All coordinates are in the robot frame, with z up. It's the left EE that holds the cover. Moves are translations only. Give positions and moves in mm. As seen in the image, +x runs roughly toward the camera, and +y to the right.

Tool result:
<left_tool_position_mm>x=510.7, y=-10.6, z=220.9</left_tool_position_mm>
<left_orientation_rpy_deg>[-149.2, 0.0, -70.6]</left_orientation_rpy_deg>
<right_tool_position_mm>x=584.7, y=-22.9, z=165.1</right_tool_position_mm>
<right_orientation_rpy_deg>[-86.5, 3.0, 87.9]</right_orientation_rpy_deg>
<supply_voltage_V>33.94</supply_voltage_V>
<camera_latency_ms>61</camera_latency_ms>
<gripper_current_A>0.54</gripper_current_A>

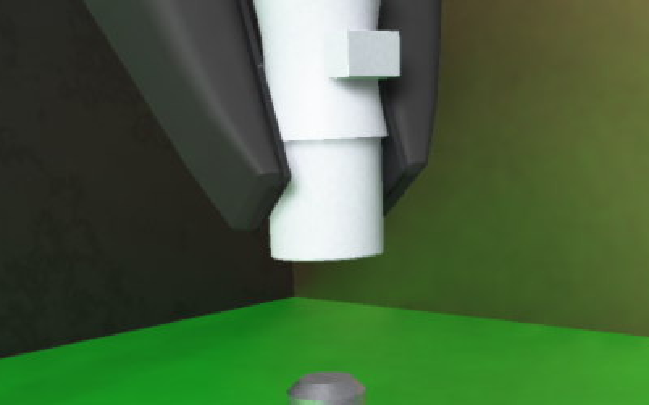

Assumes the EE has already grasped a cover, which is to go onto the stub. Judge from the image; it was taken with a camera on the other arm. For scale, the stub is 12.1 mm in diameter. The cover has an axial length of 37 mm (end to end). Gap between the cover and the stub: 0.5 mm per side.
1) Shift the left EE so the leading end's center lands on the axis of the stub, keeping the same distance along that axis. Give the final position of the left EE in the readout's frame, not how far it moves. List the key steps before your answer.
Now at x=510.7, y=-10.6, z=220.9
Move by x=0.9, y=-1.2, z=0.0
x: 510.7 + 0.9 = 511.6
y: -10.6 - 1.2 = -11.8
z: 220.9 + 0.0 = 220.9
Answer: x=511.6, y=-11.8, z=220.9

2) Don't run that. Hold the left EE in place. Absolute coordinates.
x=510.7, y=-10.6, z=220.9
